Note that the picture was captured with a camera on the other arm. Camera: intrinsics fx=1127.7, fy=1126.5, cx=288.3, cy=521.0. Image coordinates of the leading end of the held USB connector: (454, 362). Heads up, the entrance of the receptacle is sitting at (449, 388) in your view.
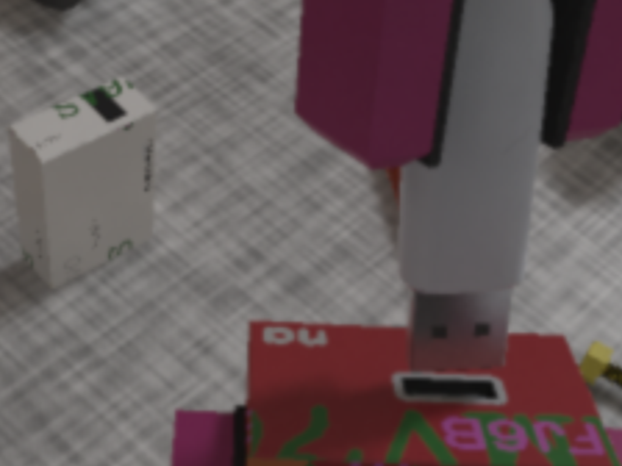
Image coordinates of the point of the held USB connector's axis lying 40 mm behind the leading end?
(477, 30)
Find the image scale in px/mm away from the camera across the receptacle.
3.9
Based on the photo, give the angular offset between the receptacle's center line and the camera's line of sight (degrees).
59.7°
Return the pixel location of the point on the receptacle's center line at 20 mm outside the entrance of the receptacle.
(475, 243)
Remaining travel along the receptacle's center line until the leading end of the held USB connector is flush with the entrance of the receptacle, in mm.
3.9 mm
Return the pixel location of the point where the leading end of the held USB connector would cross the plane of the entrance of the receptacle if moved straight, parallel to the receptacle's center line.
(449, 388)
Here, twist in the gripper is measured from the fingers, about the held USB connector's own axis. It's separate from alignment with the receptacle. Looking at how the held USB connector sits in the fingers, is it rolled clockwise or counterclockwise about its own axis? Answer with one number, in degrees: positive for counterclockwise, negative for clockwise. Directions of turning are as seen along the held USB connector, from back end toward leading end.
-25.2
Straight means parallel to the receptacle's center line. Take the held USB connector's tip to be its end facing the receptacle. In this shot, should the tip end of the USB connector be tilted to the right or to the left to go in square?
It should be tilted to the left.
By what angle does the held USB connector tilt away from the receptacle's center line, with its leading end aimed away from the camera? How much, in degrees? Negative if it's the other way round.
1.2
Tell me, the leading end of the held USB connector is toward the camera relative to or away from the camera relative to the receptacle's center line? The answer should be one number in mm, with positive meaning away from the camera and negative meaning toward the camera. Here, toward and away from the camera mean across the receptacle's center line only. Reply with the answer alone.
0.0
